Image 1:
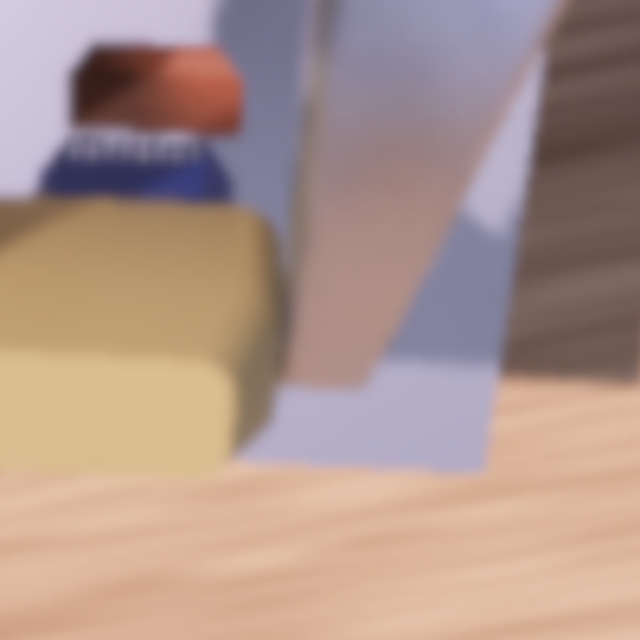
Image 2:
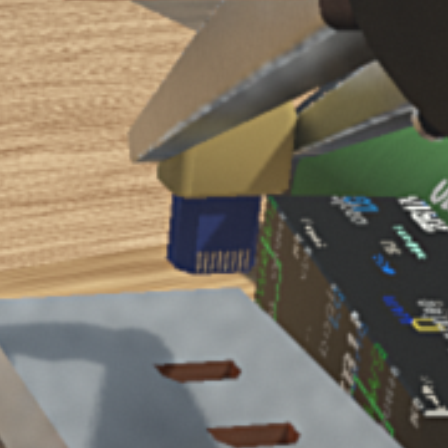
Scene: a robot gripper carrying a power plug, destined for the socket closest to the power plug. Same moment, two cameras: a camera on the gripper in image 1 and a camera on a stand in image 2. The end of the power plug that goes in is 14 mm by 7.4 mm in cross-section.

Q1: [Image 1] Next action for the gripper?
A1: It's lined up and straight, so push it straight in.
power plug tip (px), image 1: (136, 184)
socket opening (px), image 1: (154, 89)
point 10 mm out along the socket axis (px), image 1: (146, 137)
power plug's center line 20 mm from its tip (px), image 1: (115, 314)
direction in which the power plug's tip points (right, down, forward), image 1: [0.02, -0.52, 0.85]
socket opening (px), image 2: (200, 371)
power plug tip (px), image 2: (213, 266)
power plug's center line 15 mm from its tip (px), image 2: (222, 179)
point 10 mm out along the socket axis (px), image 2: (206, 316)
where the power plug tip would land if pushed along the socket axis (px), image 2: (201, 371)
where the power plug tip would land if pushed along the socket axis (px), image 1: (154, 87)
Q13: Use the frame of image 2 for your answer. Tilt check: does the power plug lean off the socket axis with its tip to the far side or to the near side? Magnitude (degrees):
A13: 0.3° to the far side
